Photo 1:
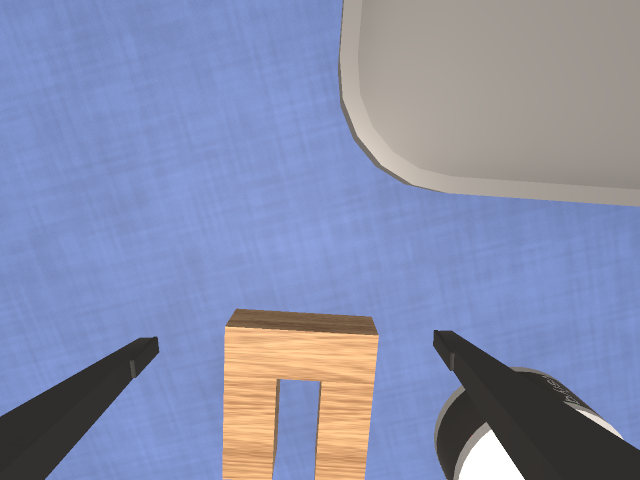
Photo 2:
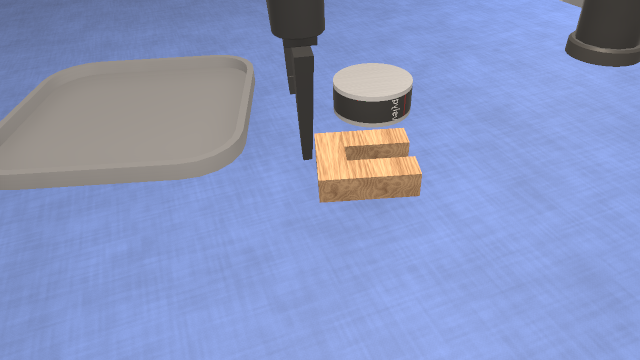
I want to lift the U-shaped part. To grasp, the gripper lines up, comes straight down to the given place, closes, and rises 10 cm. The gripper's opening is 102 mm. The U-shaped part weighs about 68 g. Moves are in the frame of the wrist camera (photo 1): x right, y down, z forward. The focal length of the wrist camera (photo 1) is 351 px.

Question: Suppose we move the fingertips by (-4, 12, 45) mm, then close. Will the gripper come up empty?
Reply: No

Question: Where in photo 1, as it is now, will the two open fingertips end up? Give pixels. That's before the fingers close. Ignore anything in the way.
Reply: (192, 340) and (396, 336)

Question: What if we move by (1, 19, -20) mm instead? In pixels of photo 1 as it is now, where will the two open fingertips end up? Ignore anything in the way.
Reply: (132, 425) and (457, 417)
